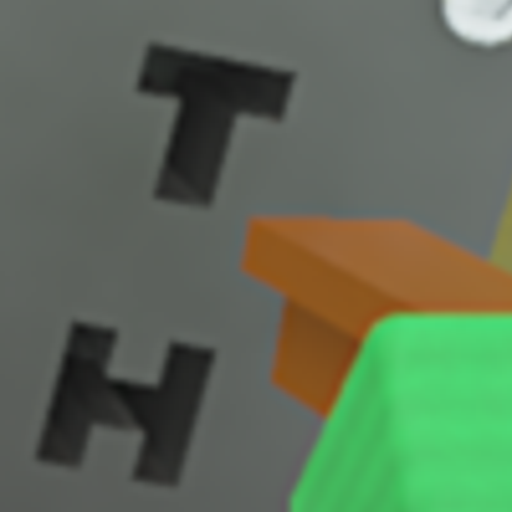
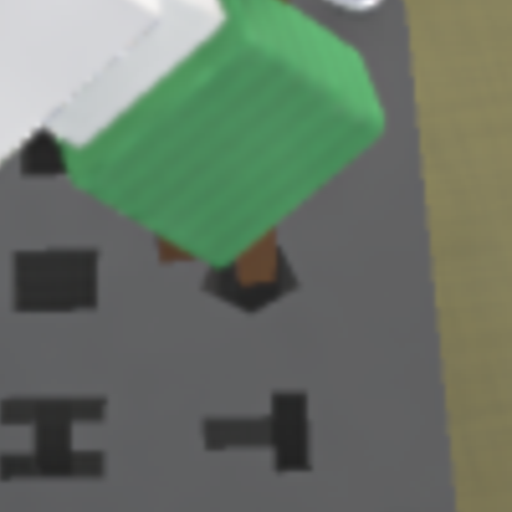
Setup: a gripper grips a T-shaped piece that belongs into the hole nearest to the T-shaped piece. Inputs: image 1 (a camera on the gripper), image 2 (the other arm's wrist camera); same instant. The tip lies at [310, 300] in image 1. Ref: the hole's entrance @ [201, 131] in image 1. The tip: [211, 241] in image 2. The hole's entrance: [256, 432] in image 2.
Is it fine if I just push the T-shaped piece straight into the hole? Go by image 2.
Not yet. Tilt the T-shaped piece's rear end 14.5 degrees away from the camera, pivoting on its tip. Twist it 7.3 degrees clockwise, as seen from its rear end. Move the T-shaped piece 3.9 mm right and 1.4 mm away from the camera. Then guide it straight in.
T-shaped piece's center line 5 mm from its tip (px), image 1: [355, 326]
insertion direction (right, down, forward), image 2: [-0.04, 0.69, 0.72]
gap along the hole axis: 27.1 mm
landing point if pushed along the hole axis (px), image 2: [213, 444]
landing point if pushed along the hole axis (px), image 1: [204, 194]
